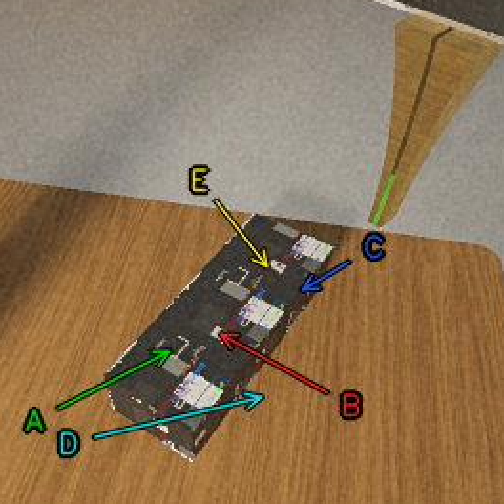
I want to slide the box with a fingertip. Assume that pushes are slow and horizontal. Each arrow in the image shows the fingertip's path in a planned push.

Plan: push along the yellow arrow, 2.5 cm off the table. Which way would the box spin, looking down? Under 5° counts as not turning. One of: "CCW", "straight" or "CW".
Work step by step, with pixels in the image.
The push goes from [216, 200] to [267, 266].
In the image, it goes mostly down.
The center of mass is at [226, 325]. Projected to the push's height, it's at [227, 318].
The push's line passes right of the center of mass.
Pushing down, right of the center of mass, turns it clockwise.
Answer: CW
